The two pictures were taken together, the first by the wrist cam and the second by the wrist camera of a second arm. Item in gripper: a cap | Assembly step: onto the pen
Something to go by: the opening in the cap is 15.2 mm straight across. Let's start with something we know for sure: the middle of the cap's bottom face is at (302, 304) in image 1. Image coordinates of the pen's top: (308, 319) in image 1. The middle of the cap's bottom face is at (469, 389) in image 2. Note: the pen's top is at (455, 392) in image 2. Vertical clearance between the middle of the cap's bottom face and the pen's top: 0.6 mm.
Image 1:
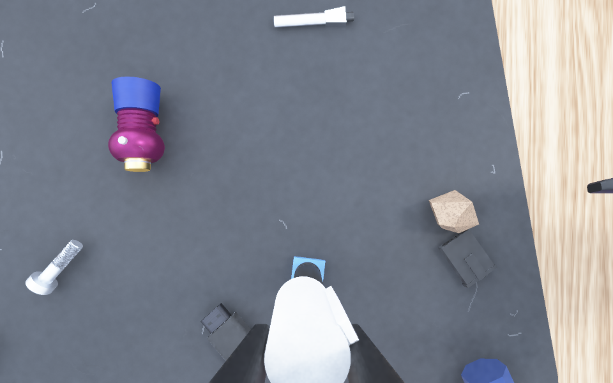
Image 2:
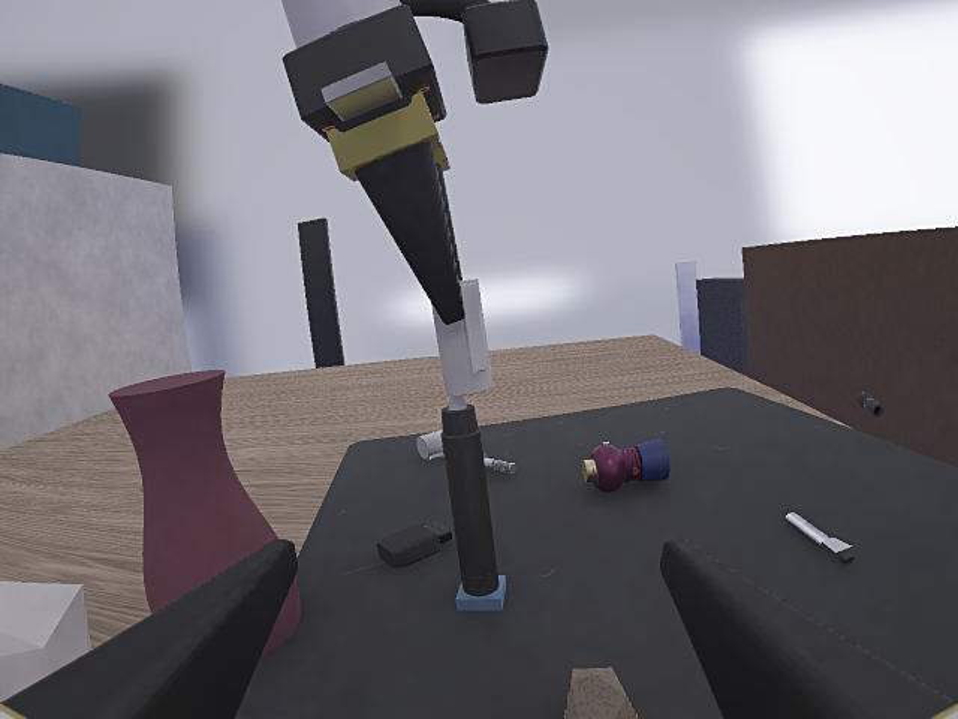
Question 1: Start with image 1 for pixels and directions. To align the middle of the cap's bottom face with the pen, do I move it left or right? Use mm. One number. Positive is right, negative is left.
2

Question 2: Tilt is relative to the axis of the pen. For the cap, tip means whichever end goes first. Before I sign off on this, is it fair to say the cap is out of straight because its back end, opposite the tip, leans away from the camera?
Yes

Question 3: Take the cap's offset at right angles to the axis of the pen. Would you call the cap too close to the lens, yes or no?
Yes

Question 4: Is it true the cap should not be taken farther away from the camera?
No

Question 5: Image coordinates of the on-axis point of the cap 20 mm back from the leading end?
(304, 324)

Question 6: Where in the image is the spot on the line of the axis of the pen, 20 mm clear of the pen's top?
(308, 340)

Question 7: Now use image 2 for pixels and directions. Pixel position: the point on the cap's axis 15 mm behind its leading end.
(463, 351)

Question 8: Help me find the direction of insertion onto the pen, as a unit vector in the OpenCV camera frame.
[0.11, 0.98, 0.15]

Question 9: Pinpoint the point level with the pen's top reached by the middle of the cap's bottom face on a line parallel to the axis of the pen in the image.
(469, 390)

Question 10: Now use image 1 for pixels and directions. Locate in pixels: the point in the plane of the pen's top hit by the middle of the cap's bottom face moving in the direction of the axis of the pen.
(302, 303)
